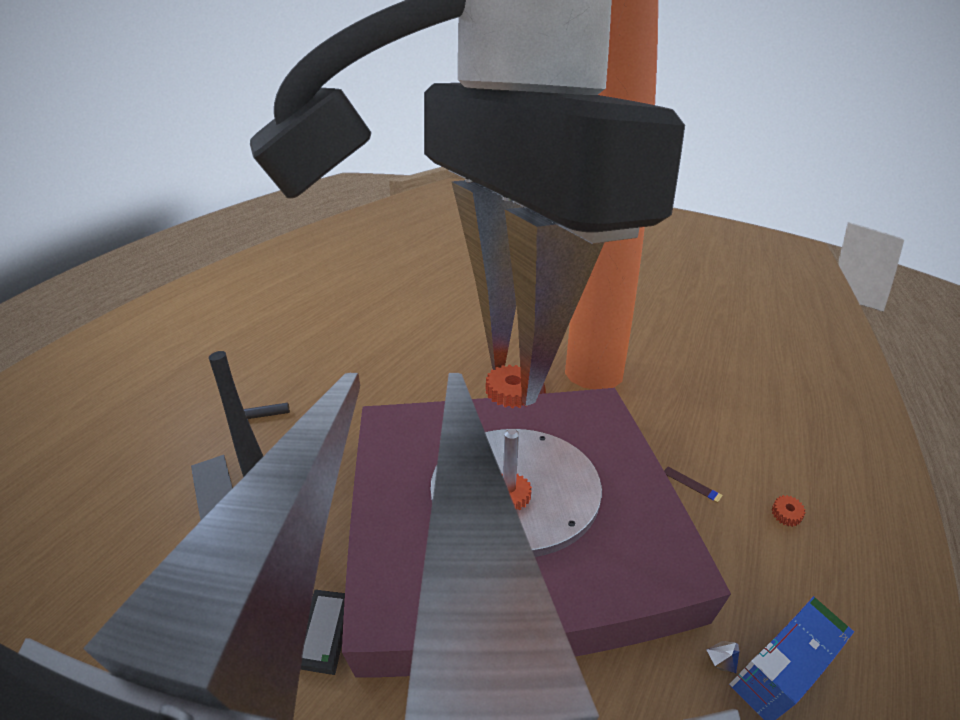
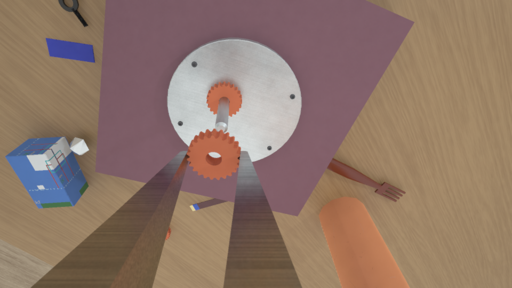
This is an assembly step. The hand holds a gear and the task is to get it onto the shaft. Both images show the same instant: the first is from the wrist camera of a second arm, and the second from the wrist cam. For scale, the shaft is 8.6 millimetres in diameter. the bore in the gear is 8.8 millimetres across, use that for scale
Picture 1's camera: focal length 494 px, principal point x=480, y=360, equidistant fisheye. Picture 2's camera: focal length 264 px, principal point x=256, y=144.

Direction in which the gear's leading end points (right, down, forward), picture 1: [-0.02, 0.83, 0.56]
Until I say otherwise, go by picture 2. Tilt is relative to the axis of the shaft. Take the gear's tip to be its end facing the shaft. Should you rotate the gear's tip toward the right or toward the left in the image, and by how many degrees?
Toward the left, 3°
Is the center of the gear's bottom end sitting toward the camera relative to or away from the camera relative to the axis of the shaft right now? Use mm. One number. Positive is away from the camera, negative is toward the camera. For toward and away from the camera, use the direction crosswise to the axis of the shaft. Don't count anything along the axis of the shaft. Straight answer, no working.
-1.5
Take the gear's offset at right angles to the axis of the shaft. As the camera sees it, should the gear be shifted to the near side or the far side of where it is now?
the far side
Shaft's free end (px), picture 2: x=221, y=129
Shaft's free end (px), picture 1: x=511, y=431
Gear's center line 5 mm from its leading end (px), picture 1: x=512, y=383
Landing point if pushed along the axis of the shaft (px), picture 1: x=510, y=433
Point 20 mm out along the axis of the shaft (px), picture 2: x=219, y=144
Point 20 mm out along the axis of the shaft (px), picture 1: x=513, y=403
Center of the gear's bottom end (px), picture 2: x=215, y=151
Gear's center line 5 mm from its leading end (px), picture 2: x=214, y=156
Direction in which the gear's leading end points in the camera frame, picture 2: [0.00, -0.52, 0.85]
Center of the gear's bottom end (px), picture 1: x=512, y=391
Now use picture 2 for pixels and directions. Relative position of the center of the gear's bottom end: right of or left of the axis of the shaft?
Left
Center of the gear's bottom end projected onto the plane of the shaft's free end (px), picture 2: x=218, y=126
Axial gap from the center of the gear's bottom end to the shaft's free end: 29.9 mm
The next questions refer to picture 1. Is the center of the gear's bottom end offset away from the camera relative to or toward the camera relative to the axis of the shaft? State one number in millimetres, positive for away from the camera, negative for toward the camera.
-2.0
